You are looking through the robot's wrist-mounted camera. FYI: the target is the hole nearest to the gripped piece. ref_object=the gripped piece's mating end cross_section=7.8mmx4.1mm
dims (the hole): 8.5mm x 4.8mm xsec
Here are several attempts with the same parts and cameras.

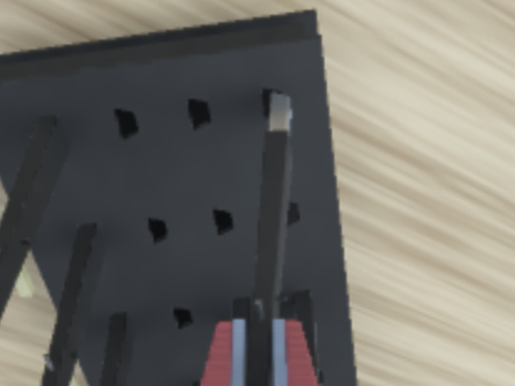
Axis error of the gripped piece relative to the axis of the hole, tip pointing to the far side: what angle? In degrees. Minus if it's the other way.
-8.4
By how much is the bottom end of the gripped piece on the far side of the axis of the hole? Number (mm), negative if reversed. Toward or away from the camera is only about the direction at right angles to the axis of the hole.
-0.5
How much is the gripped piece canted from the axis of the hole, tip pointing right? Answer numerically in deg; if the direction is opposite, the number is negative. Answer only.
5.7

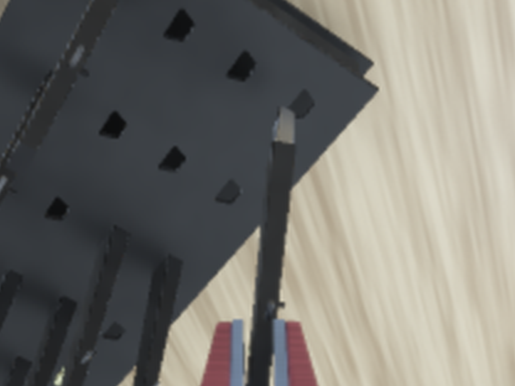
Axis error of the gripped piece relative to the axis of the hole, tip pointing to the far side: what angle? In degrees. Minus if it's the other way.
-5.6
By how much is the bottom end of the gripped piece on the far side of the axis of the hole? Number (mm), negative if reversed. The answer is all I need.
-1.9
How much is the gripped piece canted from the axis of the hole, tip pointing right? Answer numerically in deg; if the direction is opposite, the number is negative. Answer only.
3.4
